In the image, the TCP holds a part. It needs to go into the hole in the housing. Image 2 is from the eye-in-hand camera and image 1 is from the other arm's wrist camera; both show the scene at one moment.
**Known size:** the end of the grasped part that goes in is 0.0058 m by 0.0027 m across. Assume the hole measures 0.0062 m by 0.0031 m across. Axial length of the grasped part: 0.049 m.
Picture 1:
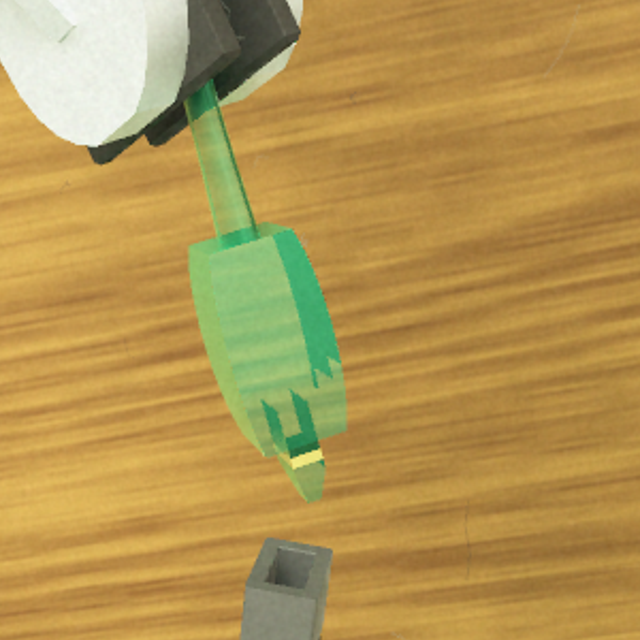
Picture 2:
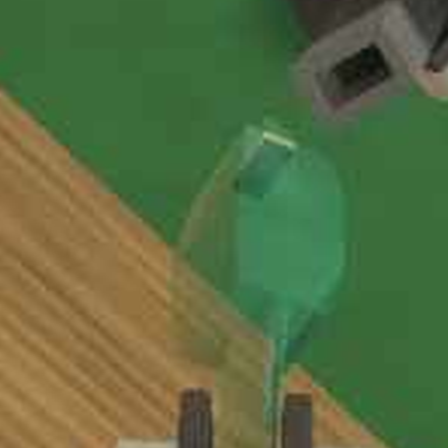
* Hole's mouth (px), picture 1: x=290, y=567
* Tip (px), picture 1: x=310, y=496
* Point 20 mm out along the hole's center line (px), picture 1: x=318, y=335
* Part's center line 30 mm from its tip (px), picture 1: x=216, y=158
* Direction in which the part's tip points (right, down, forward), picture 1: [0.27, 0.92, 0.28]
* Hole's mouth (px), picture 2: x=352, y=77
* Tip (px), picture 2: x=264, y=131
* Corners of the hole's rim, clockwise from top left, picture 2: x=310, y=78, x=374, y=43, x=394, y=75, x=330, y=110
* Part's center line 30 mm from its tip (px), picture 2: x=250, y=408
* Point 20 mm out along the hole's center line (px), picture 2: x=300, y=160
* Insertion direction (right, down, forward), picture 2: [0.25, -0.22, 0.94]
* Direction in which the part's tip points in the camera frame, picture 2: [0.05, -0.51, 0.86]
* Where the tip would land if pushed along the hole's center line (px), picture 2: x=272, y=120
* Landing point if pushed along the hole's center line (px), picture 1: x=307, y=525
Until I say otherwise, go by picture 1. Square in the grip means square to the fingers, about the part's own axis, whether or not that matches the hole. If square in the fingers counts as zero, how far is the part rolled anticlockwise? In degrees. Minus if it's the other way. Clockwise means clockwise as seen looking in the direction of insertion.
-27
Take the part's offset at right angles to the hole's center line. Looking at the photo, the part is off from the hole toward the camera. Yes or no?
No
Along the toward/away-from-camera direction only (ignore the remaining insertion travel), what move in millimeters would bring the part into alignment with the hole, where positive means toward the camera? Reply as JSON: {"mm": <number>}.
{"mm": 7.9}
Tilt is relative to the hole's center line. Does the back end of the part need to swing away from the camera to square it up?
No
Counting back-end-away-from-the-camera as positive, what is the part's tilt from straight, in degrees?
3 degrees
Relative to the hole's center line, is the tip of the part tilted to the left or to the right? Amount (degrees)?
Right, 21°
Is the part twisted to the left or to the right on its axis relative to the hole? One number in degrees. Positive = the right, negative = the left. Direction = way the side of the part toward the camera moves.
26
